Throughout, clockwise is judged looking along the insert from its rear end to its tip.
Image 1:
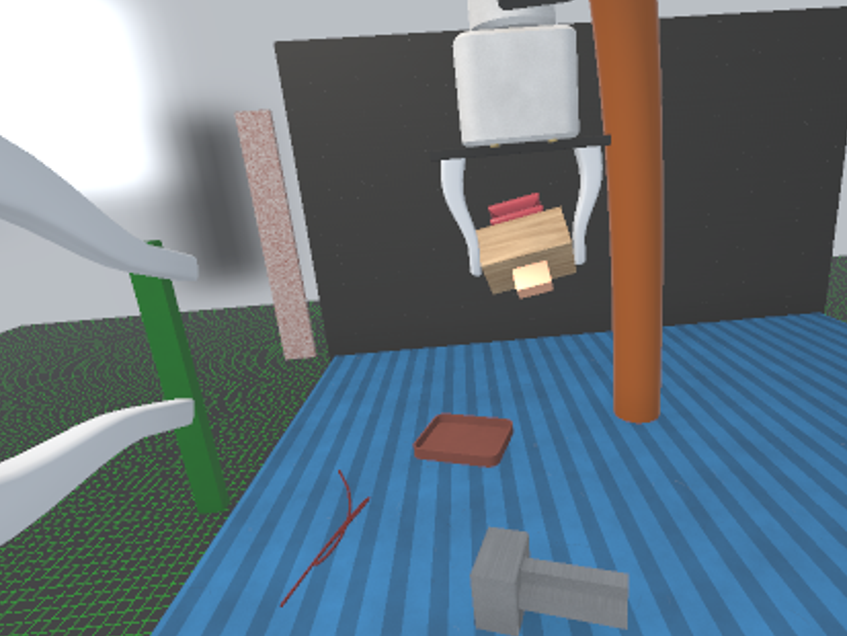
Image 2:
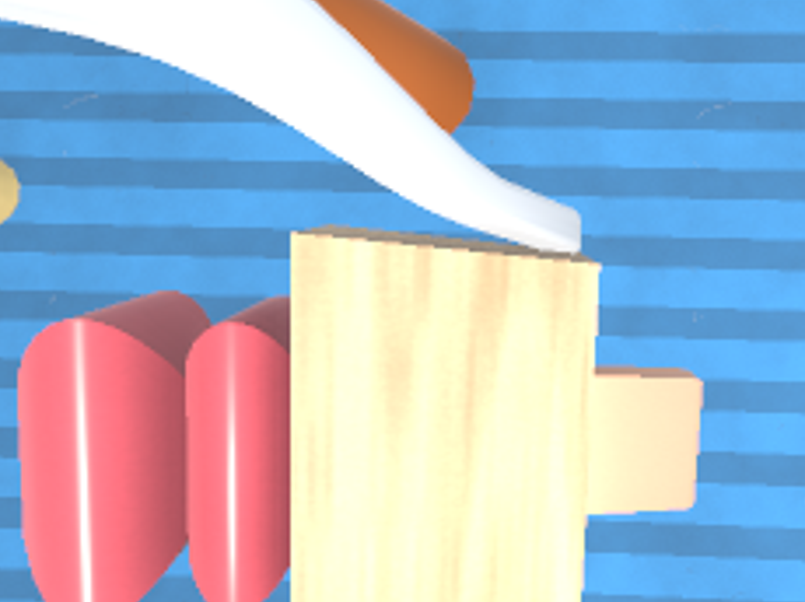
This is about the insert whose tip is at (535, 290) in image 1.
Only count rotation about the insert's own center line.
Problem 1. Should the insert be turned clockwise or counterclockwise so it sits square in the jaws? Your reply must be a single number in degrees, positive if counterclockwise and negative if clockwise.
+14
